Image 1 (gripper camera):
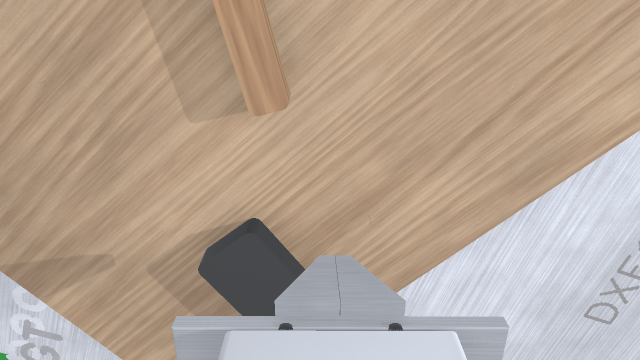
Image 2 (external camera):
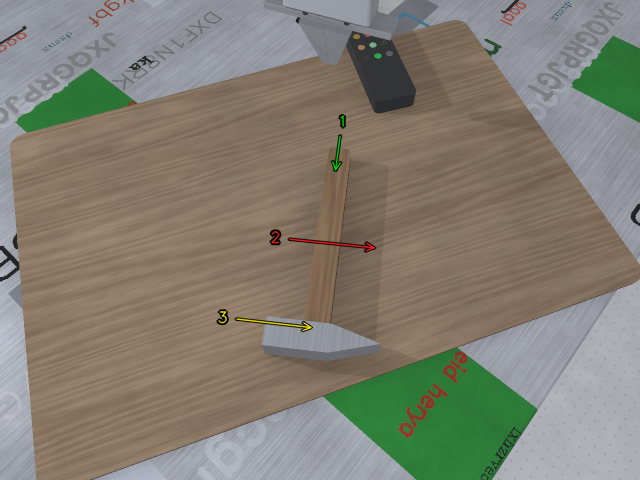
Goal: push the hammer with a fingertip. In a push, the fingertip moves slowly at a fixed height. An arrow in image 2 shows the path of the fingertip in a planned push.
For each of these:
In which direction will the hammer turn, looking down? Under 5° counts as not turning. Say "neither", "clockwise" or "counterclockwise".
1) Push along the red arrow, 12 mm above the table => clockwise
